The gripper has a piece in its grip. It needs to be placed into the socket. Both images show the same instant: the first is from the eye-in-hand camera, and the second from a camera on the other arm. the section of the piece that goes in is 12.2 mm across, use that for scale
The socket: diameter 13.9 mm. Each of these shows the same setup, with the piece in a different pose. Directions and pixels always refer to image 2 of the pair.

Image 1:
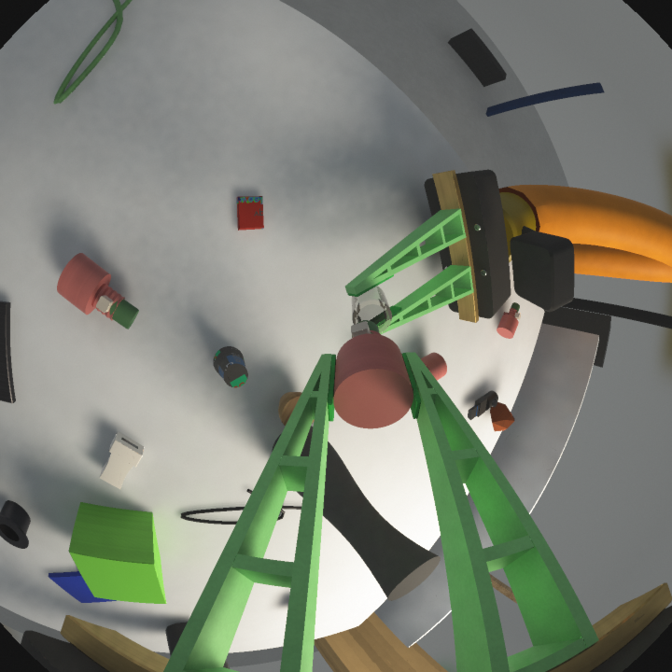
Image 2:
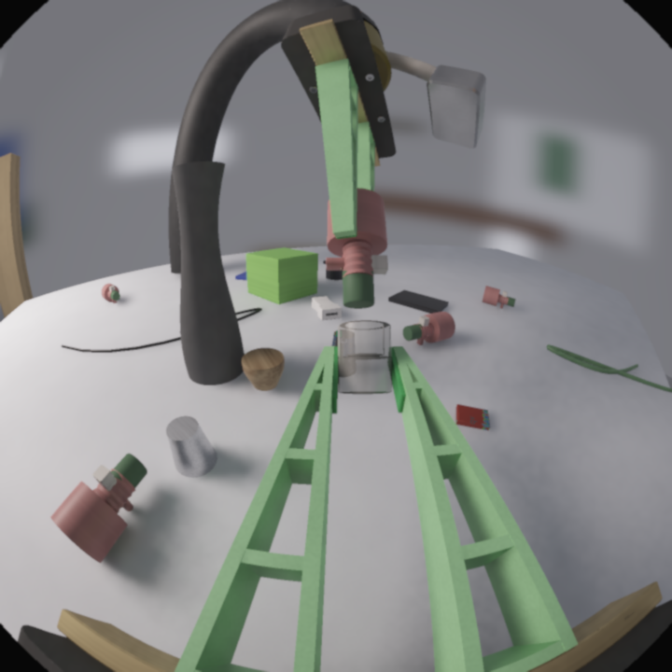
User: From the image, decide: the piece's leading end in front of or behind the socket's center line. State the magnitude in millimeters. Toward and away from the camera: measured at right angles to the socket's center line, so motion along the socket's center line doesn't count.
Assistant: Behind, 4.2 mm
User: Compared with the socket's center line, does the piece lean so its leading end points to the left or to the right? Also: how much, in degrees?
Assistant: 0°
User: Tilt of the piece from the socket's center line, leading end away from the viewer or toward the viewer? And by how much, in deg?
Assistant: 0°
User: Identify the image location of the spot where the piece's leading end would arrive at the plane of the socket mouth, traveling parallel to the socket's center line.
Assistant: (359, 327)

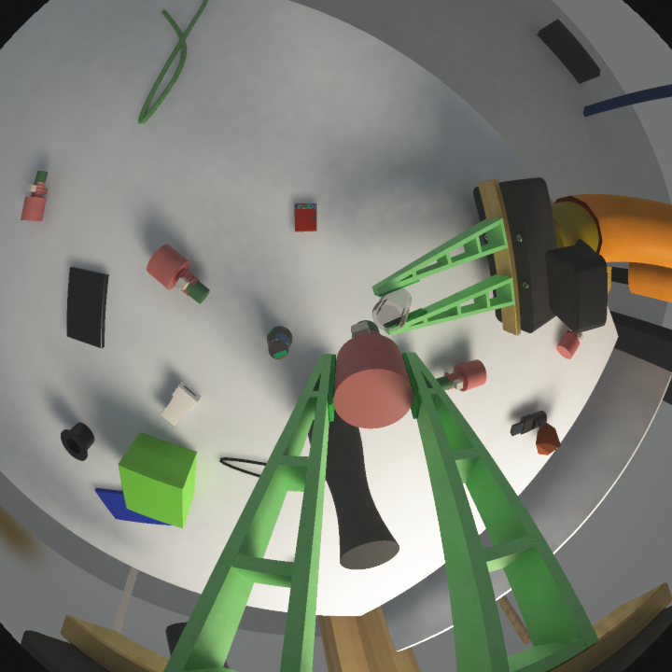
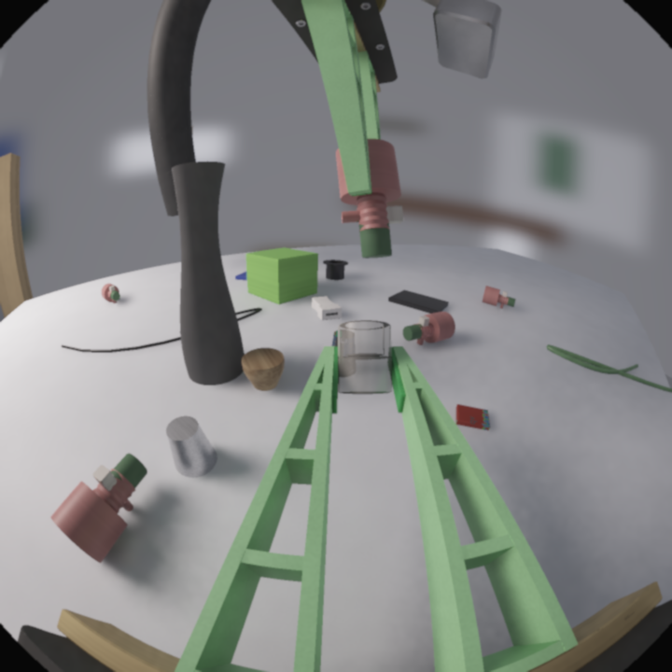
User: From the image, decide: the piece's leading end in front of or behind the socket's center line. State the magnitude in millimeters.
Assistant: Behind, 3.4 mm
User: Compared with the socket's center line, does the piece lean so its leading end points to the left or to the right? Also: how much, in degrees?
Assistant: Right, 3°
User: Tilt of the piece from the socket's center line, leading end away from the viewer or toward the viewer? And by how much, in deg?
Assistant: Away, 20°
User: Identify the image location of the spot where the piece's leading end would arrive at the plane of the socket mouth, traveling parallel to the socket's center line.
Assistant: (379, 326)

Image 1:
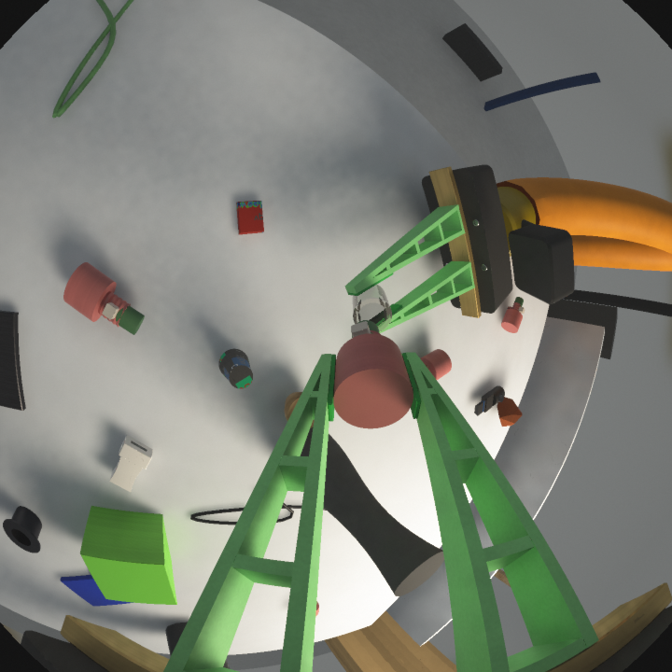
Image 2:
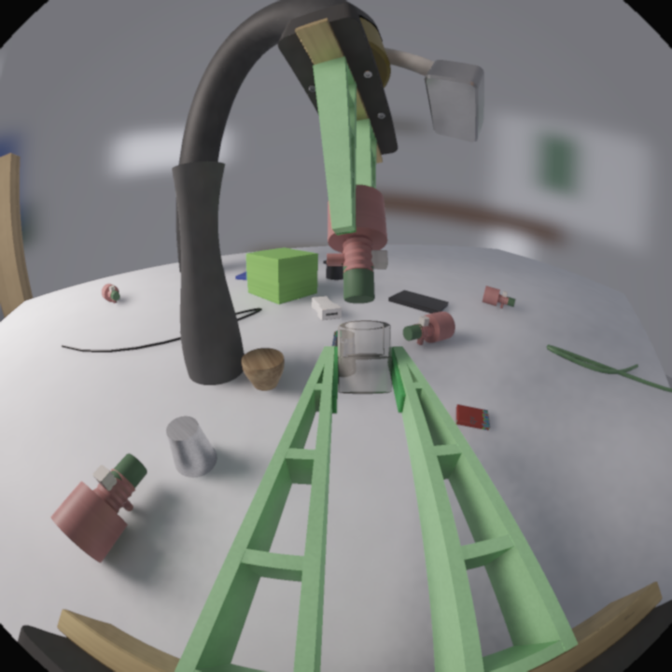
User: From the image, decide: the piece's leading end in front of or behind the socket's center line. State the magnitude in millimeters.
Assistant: Behind, 4.6 mm
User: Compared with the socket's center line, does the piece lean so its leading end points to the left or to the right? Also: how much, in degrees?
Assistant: 0°
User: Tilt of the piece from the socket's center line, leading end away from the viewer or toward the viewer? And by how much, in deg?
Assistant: 0°
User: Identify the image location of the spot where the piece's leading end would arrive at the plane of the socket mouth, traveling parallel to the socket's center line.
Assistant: (359, 327)

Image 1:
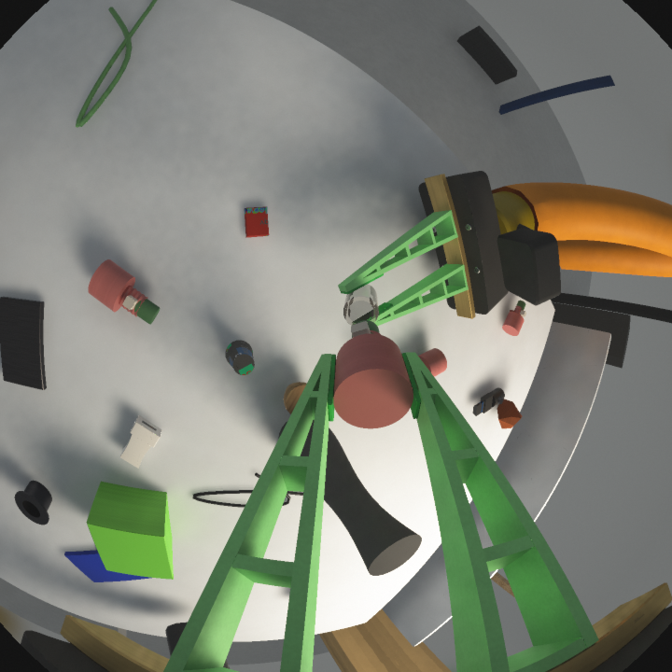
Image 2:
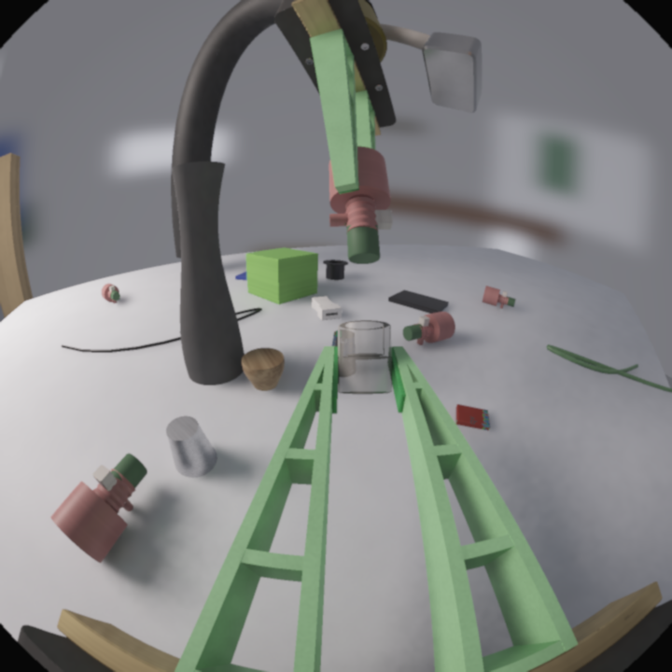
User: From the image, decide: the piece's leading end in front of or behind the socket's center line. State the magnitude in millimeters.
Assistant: In front, 2.7 mm
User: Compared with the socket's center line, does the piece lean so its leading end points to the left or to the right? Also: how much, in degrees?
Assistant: Right, 1°
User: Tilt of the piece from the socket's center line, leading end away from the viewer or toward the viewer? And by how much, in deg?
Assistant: Away, 4°
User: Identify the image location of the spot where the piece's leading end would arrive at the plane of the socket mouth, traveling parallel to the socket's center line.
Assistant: (366, 324)
